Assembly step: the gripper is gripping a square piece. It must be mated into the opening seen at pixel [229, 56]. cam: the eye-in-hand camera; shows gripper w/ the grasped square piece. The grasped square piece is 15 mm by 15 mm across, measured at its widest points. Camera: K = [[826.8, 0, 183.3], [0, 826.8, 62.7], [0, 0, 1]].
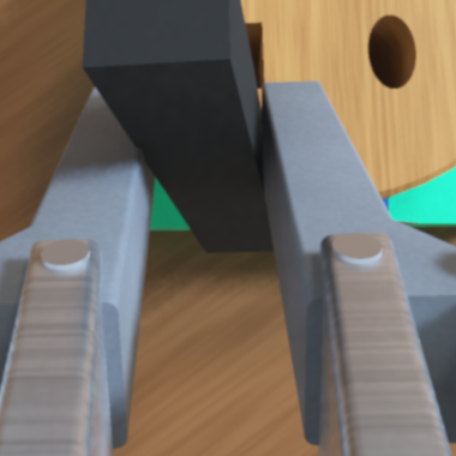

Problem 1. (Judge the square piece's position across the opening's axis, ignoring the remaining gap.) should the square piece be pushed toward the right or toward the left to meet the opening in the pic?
toward the left
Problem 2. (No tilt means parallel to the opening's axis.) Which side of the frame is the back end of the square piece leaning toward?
Left
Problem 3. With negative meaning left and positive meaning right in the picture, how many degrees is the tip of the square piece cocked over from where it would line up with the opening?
4.6°
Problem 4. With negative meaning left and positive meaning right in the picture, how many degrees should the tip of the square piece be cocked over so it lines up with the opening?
-4.6°
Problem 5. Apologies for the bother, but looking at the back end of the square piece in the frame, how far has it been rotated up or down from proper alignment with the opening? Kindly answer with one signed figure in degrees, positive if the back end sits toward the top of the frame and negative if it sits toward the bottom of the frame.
+10.6°
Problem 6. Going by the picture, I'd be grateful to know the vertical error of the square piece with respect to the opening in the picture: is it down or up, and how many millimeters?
Down, 35.6 mm
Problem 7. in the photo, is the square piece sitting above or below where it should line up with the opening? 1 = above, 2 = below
2
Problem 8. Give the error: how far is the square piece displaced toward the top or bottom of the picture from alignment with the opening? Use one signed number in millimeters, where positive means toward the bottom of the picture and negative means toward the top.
+35.6 mm
